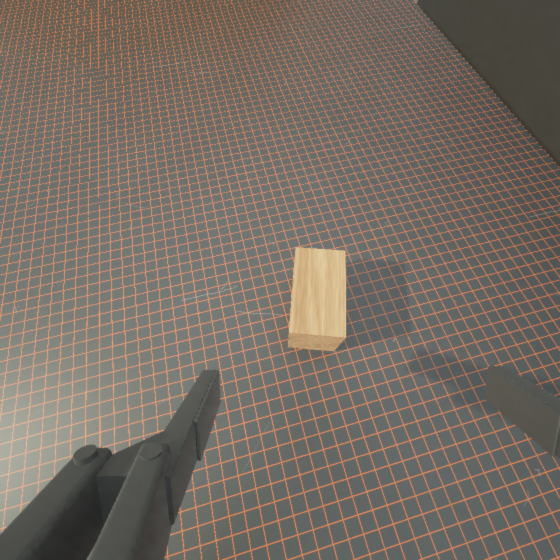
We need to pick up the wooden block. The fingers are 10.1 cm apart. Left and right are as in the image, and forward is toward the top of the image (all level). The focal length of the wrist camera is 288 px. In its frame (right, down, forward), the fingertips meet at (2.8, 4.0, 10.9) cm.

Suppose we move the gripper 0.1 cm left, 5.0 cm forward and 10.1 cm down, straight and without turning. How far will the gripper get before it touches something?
About 9.9 cm

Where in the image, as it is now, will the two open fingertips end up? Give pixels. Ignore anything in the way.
(250, 326) and (381, 324)

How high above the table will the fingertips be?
-0.9 cm
